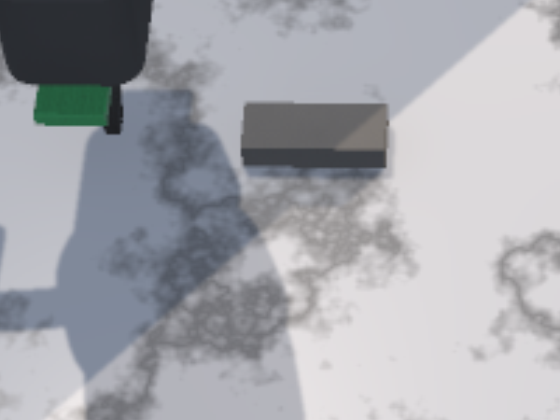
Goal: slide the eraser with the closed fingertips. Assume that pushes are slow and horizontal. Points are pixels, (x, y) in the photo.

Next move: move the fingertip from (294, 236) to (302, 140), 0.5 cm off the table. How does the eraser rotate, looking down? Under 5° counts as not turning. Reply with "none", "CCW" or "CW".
CW

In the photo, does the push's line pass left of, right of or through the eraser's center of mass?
Left of it

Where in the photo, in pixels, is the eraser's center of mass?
(315, 135)

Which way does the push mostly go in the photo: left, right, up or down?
up
